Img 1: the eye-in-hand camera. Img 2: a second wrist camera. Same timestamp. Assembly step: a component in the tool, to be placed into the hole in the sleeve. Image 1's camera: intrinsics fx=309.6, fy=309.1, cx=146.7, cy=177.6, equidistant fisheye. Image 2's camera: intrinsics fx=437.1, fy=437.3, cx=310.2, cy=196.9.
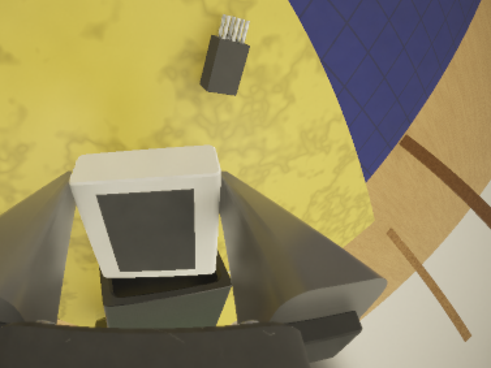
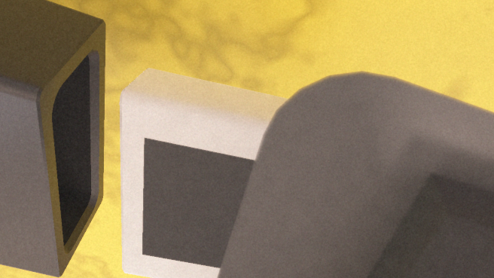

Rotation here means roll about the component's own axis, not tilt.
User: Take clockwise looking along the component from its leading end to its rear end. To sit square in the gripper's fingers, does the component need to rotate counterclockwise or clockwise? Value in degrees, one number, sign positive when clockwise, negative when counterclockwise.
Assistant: 3
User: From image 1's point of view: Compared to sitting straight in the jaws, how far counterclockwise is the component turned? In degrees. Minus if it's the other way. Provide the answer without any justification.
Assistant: -3
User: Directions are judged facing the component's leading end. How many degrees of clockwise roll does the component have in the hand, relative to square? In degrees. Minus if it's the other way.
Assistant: -3
